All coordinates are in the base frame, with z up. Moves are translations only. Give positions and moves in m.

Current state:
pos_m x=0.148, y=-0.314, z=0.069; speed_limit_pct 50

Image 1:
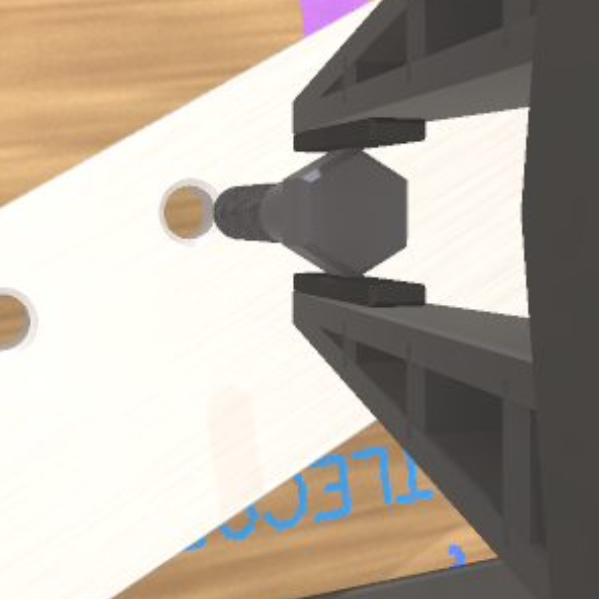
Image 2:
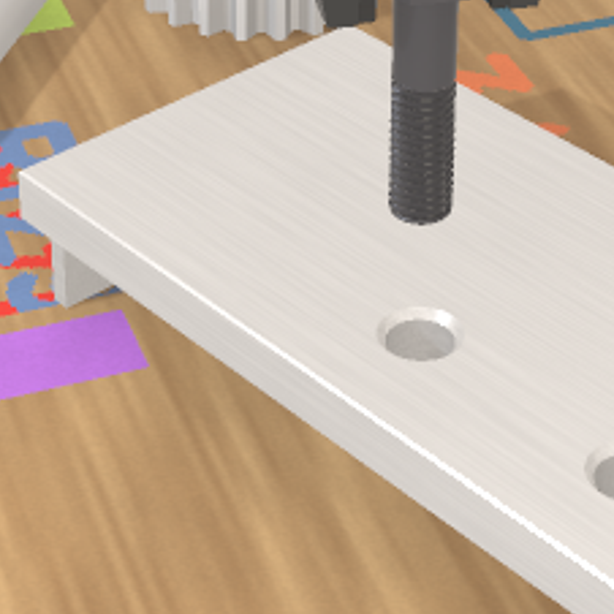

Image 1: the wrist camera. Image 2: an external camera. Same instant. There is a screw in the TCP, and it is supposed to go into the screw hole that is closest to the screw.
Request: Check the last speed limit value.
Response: 50%
